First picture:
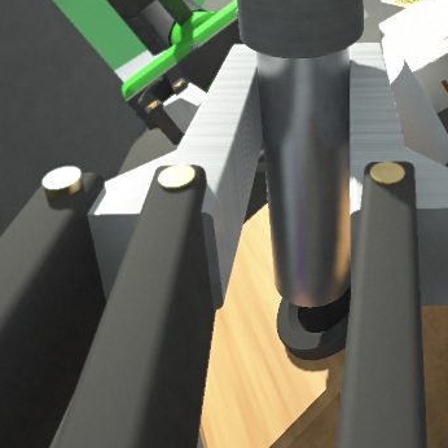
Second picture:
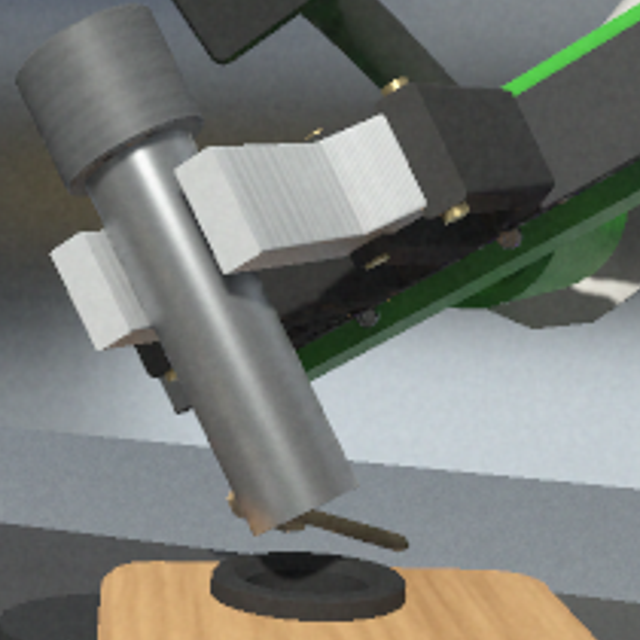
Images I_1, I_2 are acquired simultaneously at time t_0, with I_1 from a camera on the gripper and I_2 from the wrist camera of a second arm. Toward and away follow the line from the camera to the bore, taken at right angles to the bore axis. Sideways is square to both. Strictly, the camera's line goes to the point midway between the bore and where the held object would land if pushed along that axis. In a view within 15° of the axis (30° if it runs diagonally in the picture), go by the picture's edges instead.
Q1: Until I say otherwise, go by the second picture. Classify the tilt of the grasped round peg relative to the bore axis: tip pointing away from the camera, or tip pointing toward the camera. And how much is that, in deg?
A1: Toward, 12°
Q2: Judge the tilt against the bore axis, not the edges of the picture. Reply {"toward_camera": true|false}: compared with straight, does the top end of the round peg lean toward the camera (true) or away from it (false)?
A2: {"toward_camera": false}
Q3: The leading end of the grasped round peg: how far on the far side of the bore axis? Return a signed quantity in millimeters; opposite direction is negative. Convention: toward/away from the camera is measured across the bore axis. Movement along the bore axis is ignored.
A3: +4.1
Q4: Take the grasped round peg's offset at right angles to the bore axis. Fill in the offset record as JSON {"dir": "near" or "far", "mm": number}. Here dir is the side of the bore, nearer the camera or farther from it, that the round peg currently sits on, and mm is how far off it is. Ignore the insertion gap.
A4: {"dir": "far", "mm": 4.1}
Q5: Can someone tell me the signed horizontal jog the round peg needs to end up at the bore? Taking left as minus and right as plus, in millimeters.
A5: +0.7 mm
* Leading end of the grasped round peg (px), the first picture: [313, 274]
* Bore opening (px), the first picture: [326, 290]
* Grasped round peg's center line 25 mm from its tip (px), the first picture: [309, 183]
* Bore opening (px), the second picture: [308, 574]
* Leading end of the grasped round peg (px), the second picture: [307, 511]
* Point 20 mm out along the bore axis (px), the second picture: [316, 444]
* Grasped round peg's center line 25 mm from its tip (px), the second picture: [236, 364]
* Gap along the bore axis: 8.8 mm
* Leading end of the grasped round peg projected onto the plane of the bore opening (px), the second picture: [303, 567]
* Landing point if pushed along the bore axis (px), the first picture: [334, 299]
